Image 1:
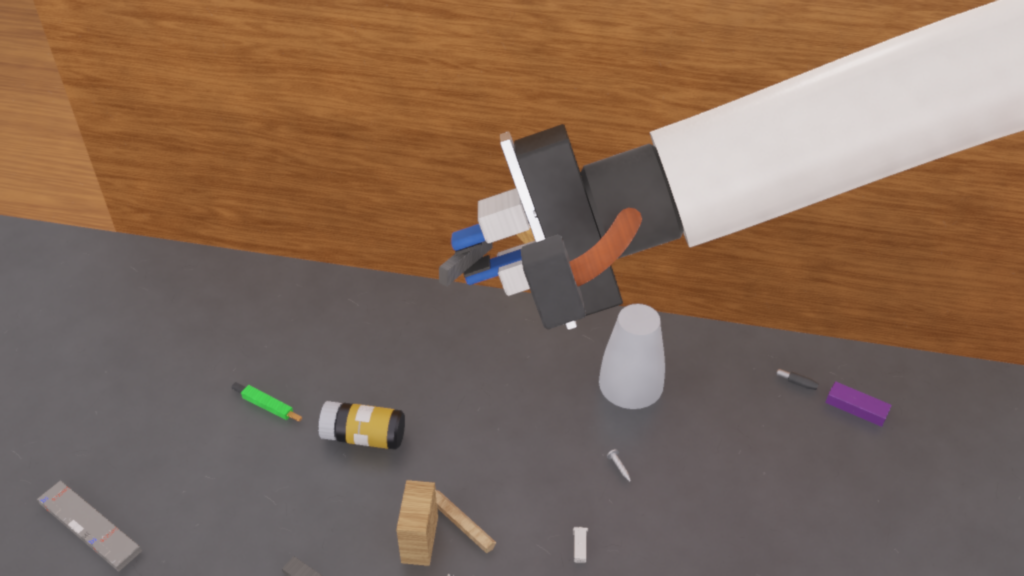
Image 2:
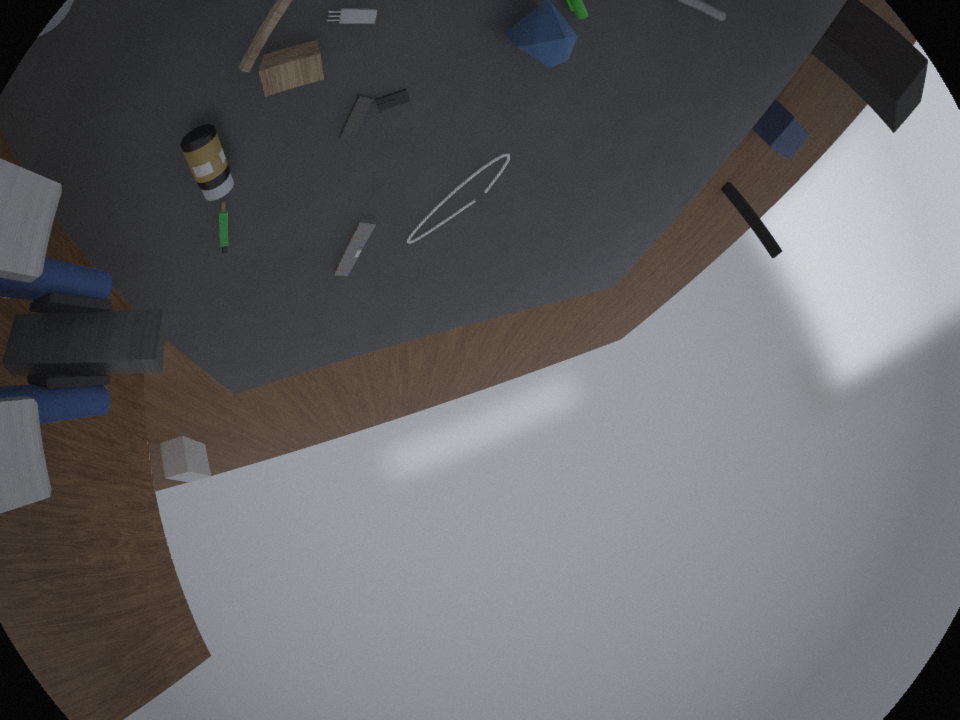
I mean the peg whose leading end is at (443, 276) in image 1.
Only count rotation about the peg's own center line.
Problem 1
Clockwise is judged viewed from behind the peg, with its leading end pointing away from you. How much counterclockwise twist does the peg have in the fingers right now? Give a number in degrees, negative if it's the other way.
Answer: 28.0
